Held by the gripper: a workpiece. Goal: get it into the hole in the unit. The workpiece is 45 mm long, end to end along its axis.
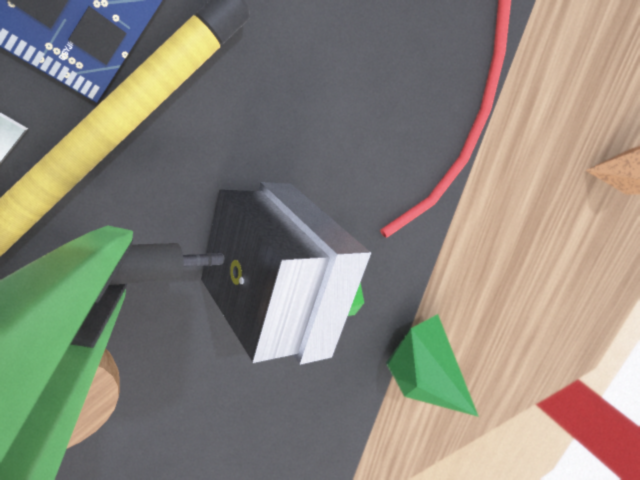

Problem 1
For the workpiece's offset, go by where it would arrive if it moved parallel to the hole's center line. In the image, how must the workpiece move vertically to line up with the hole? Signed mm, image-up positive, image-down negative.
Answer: -4 mm

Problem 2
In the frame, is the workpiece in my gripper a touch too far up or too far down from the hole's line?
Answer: up

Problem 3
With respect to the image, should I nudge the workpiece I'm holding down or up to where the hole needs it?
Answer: down

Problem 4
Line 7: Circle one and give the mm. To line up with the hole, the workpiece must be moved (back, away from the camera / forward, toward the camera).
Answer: Back, away from the camera, 5 mm

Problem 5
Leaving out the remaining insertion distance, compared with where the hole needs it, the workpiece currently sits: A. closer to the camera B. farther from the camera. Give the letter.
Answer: A

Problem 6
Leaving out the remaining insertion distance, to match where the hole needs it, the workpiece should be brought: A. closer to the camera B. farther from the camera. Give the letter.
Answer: B
